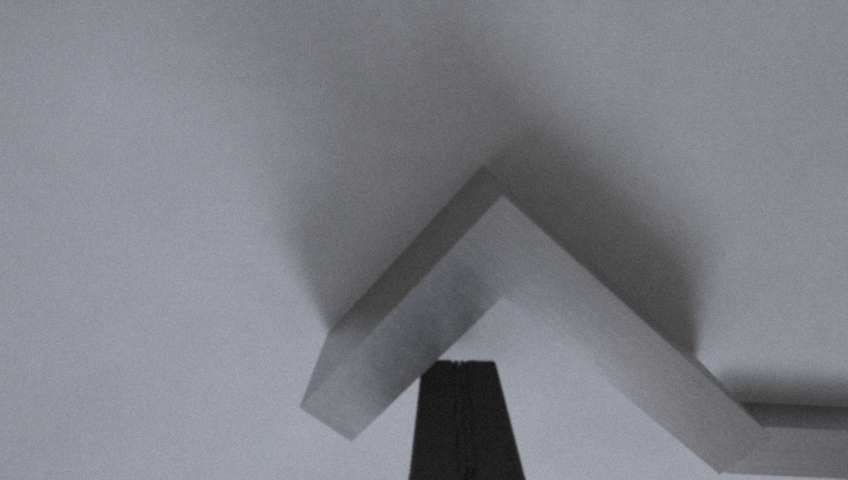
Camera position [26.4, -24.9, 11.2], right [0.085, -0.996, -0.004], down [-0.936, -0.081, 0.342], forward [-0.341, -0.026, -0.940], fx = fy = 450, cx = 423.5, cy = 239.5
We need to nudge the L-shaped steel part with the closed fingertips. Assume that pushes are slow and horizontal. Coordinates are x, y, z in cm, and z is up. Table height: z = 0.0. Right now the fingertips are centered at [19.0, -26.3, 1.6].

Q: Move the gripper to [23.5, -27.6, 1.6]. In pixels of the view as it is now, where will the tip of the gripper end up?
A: [537, 225]

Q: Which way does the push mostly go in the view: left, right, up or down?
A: up

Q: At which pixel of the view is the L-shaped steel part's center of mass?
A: [525, 316]

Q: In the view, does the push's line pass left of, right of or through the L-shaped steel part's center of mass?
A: Left of it

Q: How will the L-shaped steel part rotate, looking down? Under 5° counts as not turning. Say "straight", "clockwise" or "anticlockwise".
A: clockwise
